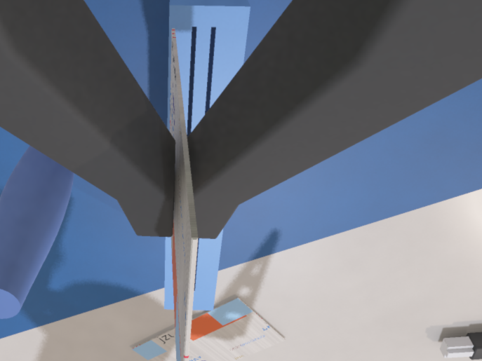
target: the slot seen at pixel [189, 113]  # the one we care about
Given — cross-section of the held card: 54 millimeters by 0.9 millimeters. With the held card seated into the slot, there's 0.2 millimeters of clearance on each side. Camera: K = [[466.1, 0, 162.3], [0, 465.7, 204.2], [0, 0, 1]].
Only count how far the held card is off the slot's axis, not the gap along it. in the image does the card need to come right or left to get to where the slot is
right
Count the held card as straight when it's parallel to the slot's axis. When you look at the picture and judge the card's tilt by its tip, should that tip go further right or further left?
The tip should go further right.
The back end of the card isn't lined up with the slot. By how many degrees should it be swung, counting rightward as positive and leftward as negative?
-2°
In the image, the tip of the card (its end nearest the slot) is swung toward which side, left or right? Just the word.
left
